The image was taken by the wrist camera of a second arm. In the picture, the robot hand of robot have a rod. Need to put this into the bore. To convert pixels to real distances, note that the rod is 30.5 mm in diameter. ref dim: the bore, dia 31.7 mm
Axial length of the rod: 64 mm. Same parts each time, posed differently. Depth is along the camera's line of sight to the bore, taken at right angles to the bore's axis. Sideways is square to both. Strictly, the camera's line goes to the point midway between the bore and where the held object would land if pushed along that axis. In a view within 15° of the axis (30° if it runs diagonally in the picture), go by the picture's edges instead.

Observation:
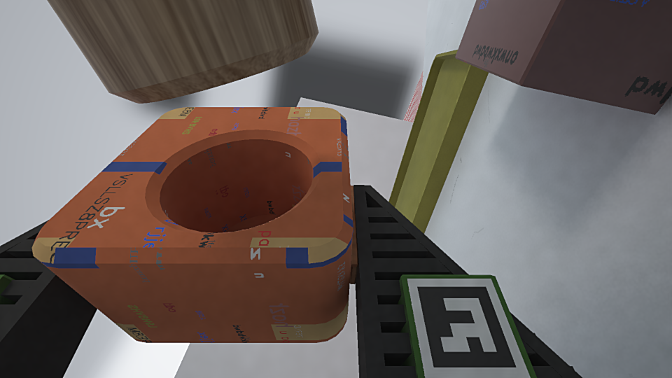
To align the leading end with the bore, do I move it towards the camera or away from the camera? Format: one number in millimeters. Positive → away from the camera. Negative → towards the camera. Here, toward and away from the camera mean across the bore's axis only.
+4.2

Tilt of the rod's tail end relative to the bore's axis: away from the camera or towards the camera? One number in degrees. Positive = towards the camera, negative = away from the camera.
-12

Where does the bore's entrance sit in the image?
(238, 169)

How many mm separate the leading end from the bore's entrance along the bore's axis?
21.0 mm

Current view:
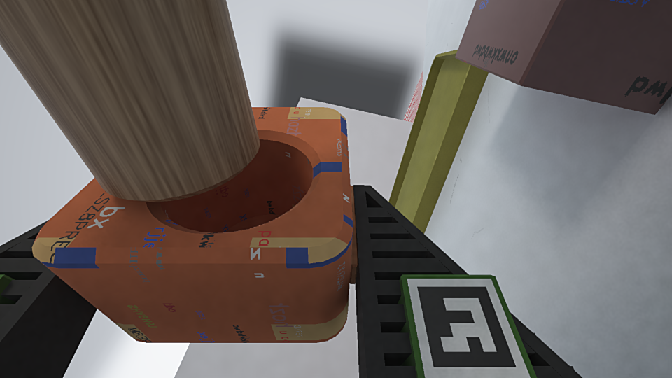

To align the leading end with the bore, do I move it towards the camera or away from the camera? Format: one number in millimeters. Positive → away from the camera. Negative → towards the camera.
-6.3

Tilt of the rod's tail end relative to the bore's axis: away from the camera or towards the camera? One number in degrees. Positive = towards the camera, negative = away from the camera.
-4

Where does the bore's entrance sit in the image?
(238, 169)

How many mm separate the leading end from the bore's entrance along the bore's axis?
1.1 mm

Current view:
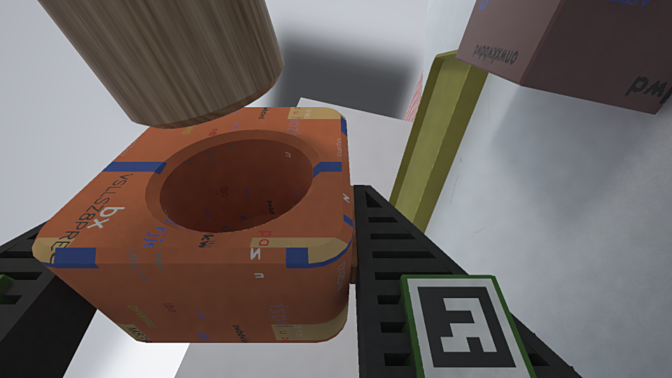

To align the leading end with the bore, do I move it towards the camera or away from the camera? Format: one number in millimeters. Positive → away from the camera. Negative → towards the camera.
-8.2

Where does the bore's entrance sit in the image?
(238, 169)

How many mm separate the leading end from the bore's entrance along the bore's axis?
13.6 mm

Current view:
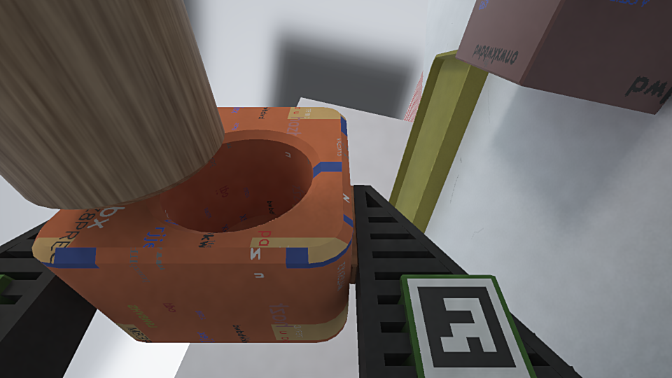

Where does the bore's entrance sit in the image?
(238, 169)

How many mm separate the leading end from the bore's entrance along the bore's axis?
7.3 mm

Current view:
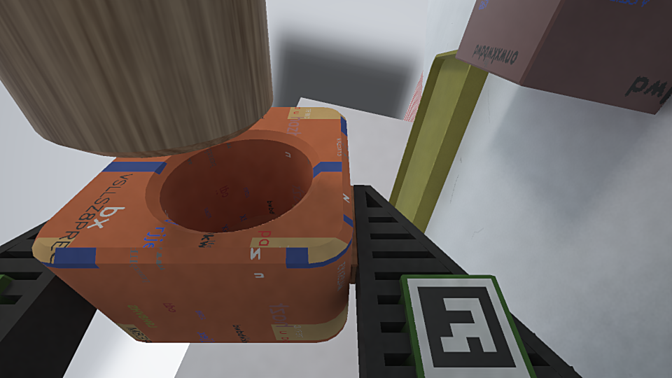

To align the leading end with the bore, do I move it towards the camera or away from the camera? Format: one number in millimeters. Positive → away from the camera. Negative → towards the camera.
+4.1

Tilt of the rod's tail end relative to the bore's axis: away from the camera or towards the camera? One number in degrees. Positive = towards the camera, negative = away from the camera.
0

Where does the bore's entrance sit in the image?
(238, 169)

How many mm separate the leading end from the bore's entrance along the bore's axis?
16.3 mm

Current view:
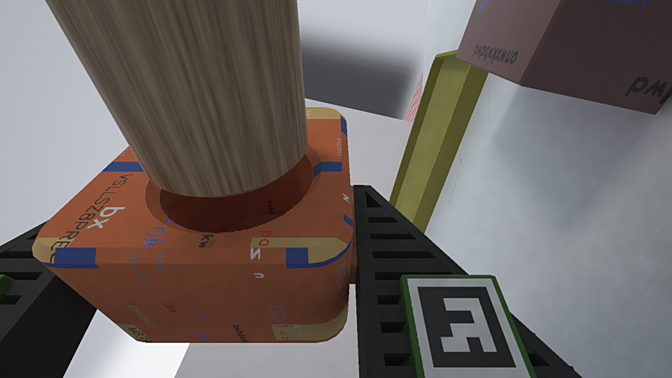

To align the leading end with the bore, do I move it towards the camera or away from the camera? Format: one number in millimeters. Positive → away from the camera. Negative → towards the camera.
0.0

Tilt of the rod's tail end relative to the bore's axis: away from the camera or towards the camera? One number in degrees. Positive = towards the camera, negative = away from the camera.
0

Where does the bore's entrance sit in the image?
(238, 169)

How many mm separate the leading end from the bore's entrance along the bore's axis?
4.2 mm

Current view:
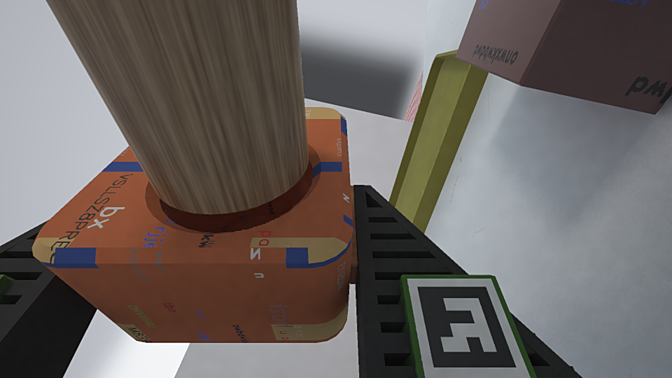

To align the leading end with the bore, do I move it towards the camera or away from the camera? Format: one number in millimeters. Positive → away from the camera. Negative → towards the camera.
-0.1

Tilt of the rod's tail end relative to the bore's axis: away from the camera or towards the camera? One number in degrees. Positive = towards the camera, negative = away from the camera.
0

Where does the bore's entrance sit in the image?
(238, 169)

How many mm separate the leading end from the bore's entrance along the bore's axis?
0.2 mm
